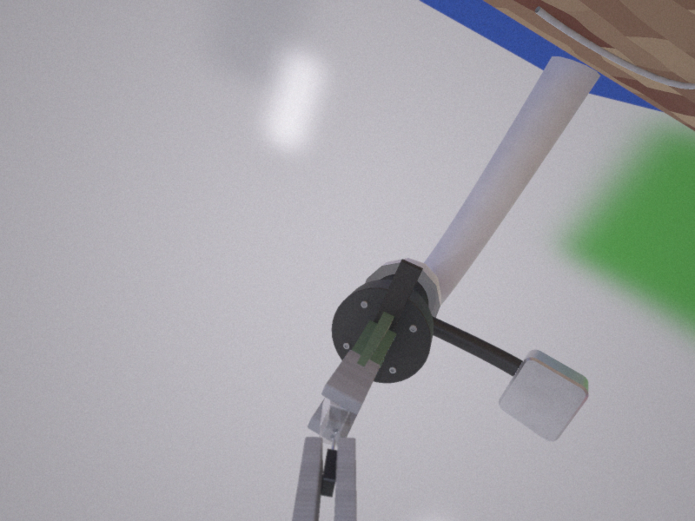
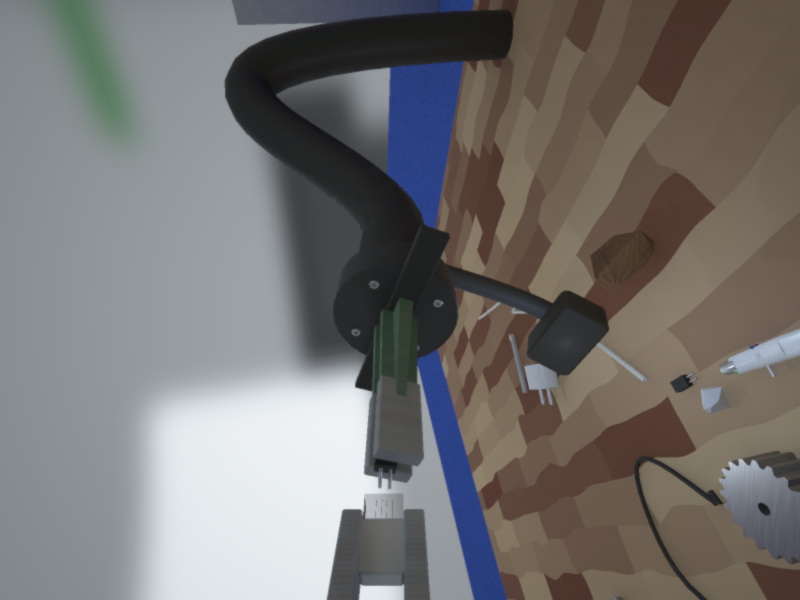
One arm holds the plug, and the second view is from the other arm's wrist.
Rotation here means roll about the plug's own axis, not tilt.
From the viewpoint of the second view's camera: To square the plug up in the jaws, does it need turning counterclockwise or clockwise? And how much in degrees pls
Clockwise, 8.4°
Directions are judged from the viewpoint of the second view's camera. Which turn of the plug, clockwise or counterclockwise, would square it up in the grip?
Clockwise
